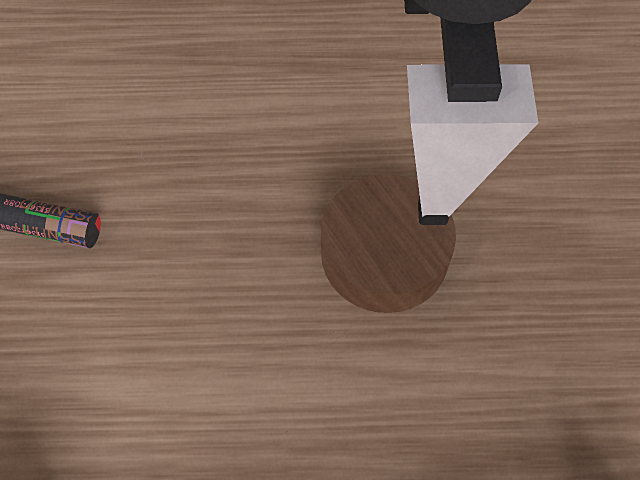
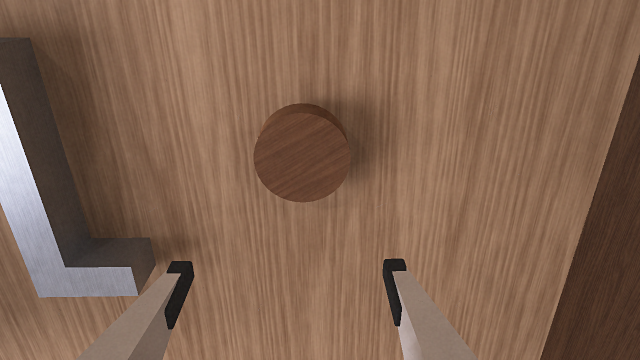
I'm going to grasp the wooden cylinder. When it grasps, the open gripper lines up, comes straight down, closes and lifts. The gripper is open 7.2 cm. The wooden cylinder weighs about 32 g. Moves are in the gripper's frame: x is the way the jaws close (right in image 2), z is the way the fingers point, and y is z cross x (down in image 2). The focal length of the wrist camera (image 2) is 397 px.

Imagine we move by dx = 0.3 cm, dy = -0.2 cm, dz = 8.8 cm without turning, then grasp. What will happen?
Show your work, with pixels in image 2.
Open fingertips: (240, 168) and (364, 167)
Their height above the table: 2.8 cm
Way in: clear.
Between the pads: nothing. They close 0.7 cm short of it.
Answer: The fingers miss it, and close on air.

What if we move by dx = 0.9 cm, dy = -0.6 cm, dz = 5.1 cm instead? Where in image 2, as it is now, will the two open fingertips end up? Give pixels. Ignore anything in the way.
(237, 192) and (384, 191)

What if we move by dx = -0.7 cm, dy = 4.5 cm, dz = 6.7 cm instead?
(223, 257) and (347, 256)

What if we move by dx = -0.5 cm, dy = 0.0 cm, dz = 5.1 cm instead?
(210, 203) and (356, 202)

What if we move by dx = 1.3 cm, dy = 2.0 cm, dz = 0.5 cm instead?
(236, 299) and (409, 297)

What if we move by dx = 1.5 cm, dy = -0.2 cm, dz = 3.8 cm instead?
(247, 213) and (401, 212)

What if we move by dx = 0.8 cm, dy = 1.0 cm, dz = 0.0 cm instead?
(217, 289) and (400, 287)

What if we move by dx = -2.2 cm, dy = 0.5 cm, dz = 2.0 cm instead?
(155, 250) and (323, 248)
